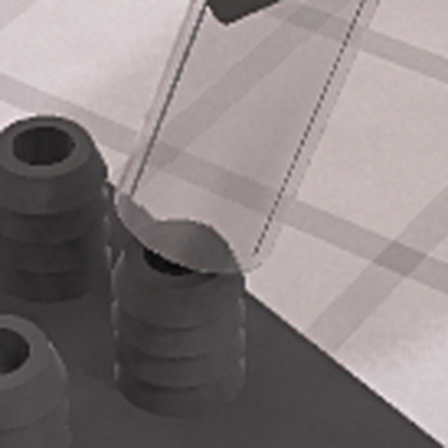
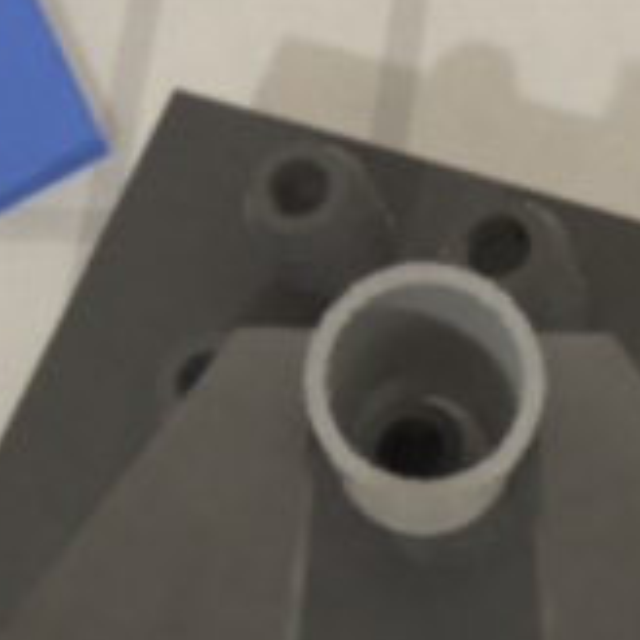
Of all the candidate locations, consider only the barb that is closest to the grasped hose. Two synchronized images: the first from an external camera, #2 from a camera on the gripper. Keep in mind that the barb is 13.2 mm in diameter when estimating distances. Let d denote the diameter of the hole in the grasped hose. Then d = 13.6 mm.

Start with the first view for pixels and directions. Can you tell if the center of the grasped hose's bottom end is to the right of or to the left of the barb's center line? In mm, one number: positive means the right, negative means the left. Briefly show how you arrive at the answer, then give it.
Leading end at (193,221), barb at (177,253)
Gap along the axis ≈ 2.8 mm
Pushed straight on, it lands at (193,243)
Its miss has a component of 17.0 px to the right
Scale that way ≈ 10.32 px/mm
Offset = 17.0 / 10.32 = 1.6 mm
Answer: 1.6
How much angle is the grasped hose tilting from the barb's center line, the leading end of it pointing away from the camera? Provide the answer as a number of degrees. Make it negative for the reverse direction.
-4
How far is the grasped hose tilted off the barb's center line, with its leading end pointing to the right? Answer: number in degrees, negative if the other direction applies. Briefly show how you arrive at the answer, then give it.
Leading end at (193,221)
20 mm back along its center line: (261,56)
If it were straight, that would be at (189,56)
The difference has a component of 71.5 px to the right
At about 10.81 px/mm, that's 71.5 / 10.81 = 6.6 mm
Its top leans asin(6.6 / 20) = 19° that way, so its leading end points to the left
Answer: -19
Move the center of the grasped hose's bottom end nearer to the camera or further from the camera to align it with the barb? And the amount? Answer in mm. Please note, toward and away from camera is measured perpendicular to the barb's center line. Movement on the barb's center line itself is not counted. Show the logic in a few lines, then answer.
The first view: leading end at (193,221), barb at (177,253)
The second view: leading end at (423,446), barb at (409,449)
Let g be the gap along the axis, d the offset away from the first view's camera, and s the offset to the right in the first view
s ≈ 1.6 mm
In the first view it looks 3.0 mm out along the axis: 0.76 g + 0.65 d = 3.0
In the second view it looks 1.2 mm across the axis (right is positive): 1.0 d - 0.08 s = 1.2
Solving: g = 2.8 mm, d = 1.3 mm
Answer: 1.3 mm nearer
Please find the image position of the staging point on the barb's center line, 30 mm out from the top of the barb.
(170,2)
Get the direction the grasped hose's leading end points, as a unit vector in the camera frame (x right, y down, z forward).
[-0.28, 0.83, 0.48]
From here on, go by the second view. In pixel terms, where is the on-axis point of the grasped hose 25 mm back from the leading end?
(424,419)
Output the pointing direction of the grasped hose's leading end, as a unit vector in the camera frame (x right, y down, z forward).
[-0.01, 0.15, 0.99]
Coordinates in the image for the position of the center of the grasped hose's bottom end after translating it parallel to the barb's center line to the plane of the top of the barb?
(430,456)
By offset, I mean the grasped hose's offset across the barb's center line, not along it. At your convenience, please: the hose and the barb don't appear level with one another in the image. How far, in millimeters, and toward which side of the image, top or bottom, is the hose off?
Toward the bottom, 0.8 mm
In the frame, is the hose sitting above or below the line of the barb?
Below
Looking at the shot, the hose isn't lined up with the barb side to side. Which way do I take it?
Left
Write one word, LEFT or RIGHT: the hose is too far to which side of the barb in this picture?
RIGHT
